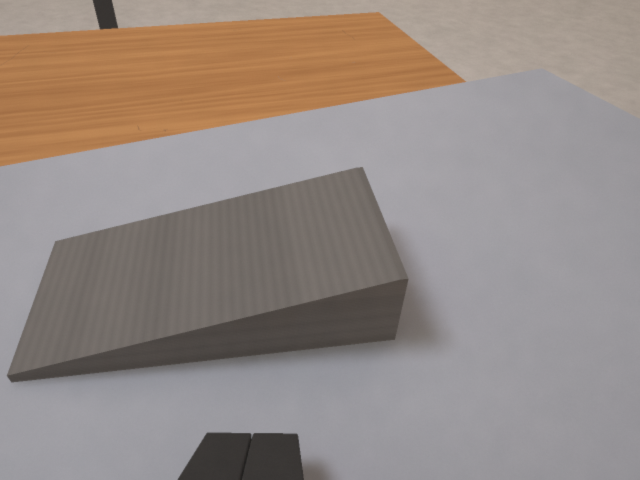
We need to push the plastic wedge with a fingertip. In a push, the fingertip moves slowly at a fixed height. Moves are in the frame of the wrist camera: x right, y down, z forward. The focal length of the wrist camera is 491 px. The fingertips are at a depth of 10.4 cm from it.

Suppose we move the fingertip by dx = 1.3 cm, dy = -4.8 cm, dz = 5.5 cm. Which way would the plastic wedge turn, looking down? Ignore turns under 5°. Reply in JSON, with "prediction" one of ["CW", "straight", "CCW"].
{"prediction": "CCW"}
